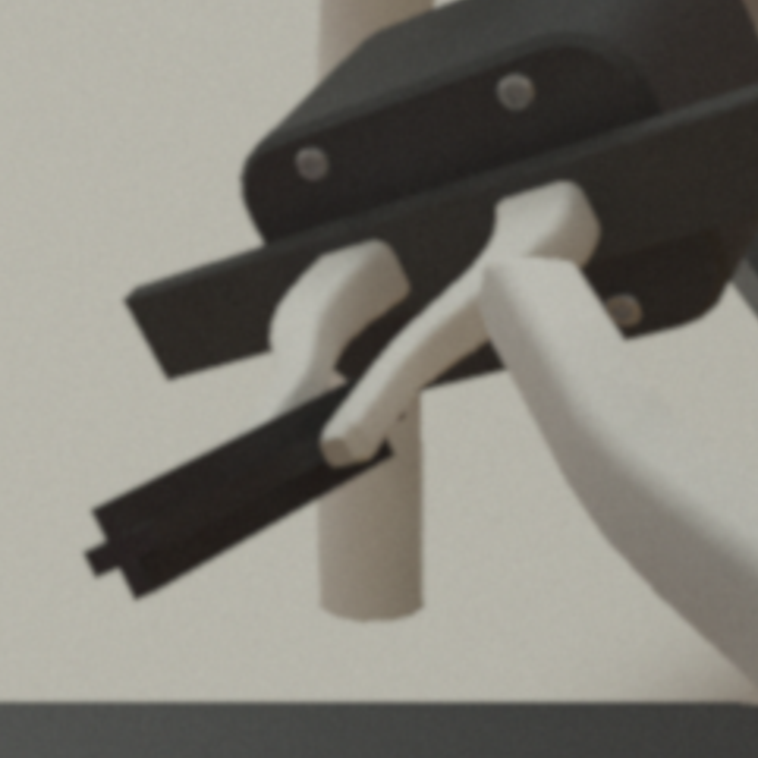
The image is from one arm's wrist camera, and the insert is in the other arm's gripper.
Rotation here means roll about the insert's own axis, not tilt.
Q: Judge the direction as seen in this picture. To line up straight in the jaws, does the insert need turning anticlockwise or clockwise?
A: clockwise
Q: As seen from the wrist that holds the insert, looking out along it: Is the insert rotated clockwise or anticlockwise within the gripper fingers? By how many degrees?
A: 9.6 degrees clockwise
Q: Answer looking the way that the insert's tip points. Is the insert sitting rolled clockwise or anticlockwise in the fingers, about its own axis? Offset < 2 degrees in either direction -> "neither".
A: clockwise
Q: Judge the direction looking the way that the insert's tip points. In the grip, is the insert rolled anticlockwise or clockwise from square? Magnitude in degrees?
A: 9.6 degrees clockwise
